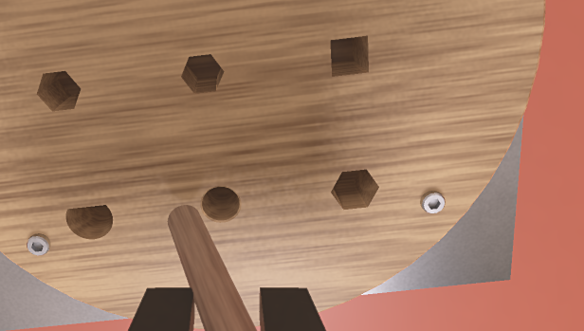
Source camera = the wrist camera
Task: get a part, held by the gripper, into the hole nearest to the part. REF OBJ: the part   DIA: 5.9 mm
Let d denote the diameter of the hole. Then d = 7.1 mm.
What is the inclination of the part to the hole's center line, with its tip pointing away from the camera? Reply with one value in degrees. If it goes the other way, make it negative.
2

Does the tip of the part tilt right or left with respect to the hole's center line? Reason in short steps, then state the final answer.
Tip at (184, 220)
20 mm back along its center line: (211, 285)
If it were straight, that would be at (172, 290)
The difference has a component of 38.4 px right
At about 7.11 px/mm, that's 38.4 / 7.11 = 5.4 mm
Its rear end leans asin(5.4 / 20) = 16° that way, so its tip points left
So: left

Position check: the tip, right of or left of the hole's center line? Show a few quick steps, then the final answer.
Tip at (184, 220), hole at (220, 204)
Gap along the axis ≈ 5.2 mm
Pushed straight in, it lands at (186, 206)
Its miss has a component of 34.1 px left
Scale that way ≈ 5.31 px/mm
Offset = 34.1 / 5.31 = 6.4 mm
So: left

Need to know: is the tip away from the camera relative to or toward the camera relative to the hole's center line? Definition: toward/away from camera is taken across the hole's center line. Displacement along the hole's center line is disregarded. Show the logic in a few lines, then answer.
Tip at (184, 220), hole at (220, 204)
Gap along the axis ≈ 5.2 mm
Pushed straight in, it lands at (186, 206)
Its miss has a component of 4.9 px away from the camera
Scale that way ≈ 4.76 px/mm
Offset = 4.9 / 4.76 = 1.0 mm
So: away
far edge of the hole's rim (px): (218, 221)
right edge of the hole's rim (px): (239, 206)
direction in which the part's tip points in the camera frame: [-0.27, -0.31, 0.91]
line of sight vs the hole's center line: 27 degrees
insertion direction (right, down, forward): [0.00, -0.33, 0.94]
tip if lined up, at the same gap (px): (220, 218)
